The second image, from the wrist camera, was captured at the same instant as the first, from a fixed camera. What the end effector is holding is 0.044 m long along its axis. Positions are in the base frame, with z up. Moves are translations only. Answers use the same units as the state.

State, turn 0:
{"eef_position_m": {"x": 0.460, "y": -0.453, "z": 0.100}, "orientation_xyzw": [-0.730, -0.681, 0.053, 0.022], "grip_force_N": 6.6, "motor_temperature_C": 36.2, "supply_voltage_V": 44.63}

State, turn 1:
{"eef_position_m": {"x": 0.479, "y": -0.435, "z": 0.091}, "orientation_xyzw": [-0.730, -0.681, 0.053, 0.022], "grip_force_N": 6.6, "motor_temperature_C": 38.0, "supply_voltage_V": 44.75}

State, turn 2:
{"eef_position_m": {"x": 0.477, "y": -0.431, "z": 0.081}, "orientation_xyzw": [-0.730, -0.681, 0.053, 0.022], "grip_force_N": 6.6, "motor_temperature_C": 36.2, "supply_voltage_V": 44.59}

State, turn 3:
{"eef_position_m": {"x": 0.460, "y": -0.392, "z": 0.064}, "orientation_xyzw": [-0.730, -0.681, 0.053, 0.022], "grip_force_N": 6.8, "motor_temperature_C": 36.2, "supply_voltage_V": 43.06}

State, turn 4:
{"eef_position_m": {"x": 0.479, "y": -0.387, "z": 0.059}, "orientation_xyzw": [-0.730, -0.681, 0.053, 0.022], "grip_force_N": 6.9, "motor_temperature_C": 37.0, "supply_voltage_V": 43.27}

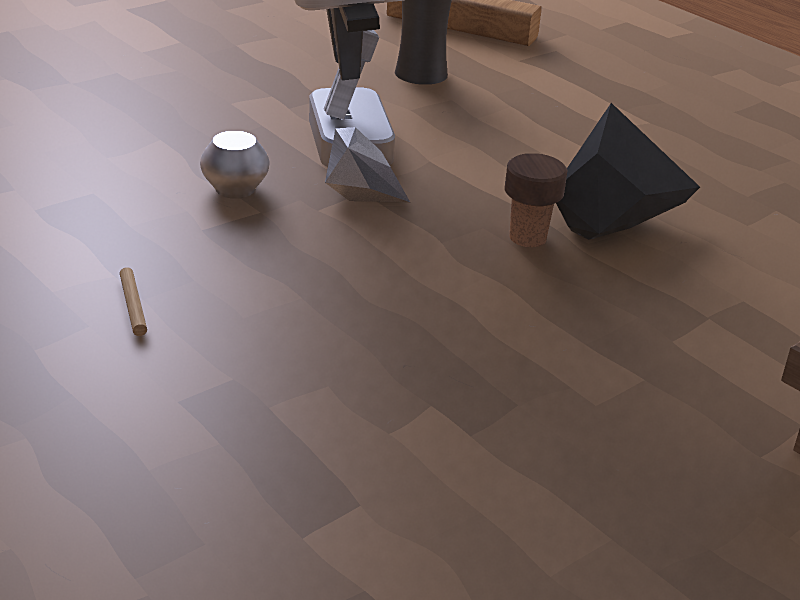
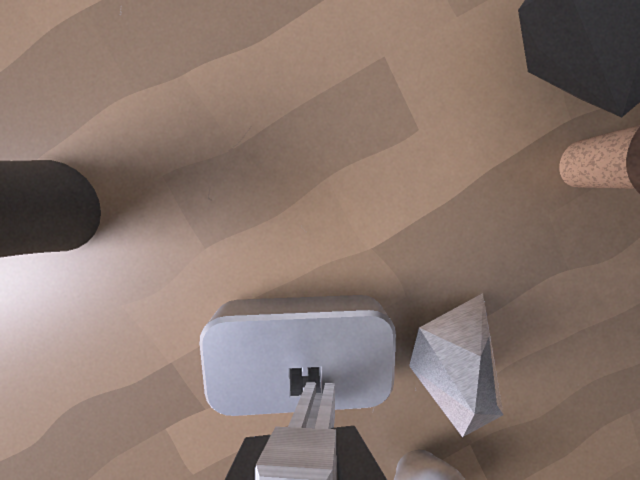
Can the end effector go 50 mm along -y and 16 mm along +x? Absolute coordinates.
{"x": 0.495, "y": -0.437, "z": 0.059}
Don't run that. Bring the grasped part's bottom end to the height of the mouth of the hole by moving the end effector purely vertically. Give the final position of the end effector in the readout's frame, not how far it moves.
{"x": 0.479, "y": -0.387, "z": 0.057}
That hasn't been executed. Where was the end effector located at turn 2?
{"x": 0.477, "y": -0.431, "z": 0.081}
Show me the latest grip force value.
6.9 N
